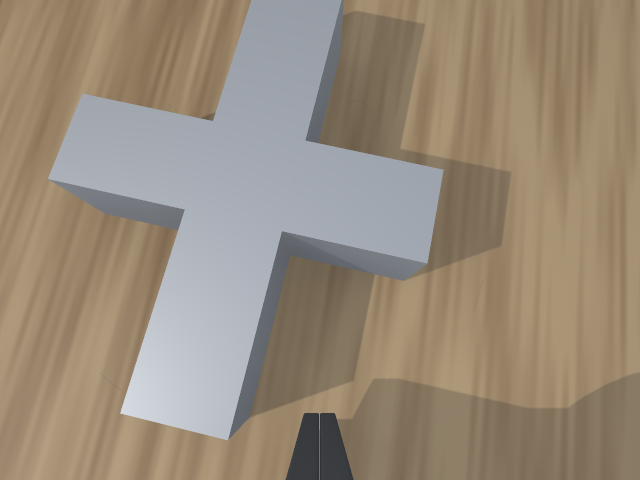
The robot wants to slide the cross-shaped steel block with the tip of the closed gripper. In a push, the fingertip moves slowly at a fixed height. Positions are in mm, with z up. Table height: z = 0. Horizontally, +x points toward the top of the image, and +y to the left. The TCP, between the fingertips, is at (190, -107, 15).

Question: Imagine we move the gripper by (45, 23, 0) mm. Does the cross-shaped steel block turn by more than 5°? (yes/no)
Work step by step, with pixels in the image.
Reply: The push goes from (319, 435) to (242, 270).
In the image, it goes mostly up.
The center of mass is at (254, 194).
The push's line passes left of the center of mass.
Pushing up, left of the center of mass, turns it clockwise.
Answer: yes
